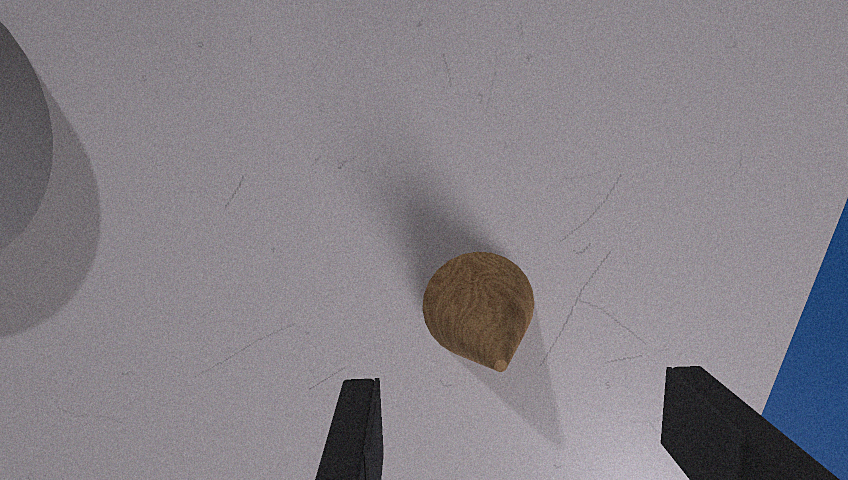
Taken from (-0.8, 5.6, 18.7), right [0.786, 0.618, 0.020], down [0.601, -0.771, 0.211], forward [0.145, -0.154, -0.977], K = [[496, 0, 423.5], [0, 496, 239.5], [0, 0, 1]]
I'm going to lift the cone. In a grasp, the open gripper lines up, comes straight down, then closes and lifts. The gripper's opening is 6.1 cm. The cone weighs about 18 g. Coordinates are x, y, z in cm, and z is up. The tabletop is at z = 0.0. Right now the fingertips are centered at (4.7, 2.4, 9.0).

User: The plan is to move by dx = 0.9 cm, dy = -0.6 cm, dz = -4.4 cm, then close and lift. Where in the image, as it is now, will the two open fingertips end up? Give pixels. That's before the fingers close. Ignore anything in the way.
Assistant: (401, 365) and (600, 357)

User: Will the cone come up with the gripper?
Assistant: Yes

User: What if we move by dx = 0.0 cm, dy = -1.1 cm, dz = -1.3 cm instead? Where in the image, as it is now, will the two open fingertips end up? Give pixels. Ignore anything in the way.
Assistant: (357, 420) and (605, 410)

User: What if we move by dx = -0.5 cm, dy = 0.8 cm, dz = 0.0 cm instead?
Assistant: (384, 375) and (670, 364)

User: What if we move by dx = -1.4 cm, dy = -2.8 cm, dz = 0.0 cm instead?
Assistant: (255, 471) and (532, 460)
